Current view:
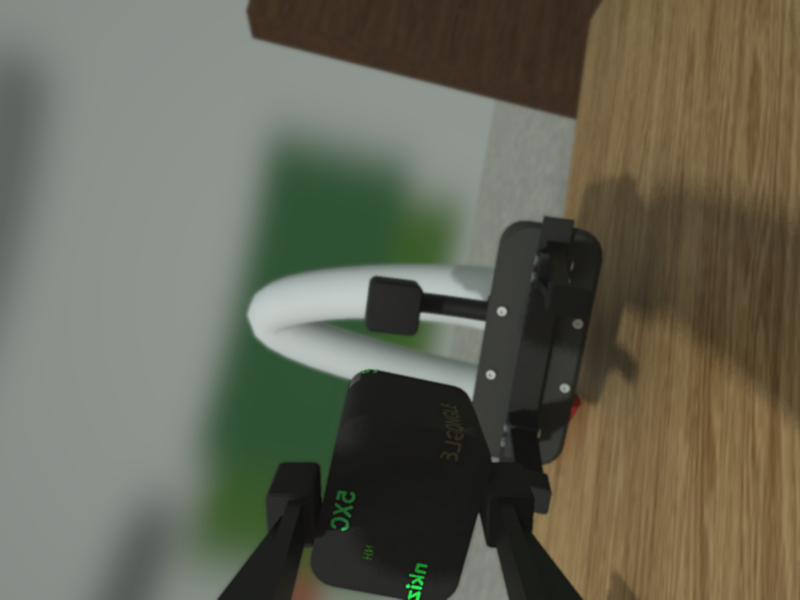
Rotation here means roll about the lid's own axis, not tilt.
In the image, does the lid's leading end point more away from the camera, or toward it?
Away
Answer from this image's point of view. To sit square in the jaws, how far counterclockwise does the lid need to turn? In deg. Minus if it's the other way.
13
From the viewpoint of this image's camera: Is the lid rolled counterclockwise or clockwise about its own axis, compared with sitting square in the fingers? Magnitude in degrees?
Clockwise, 13°
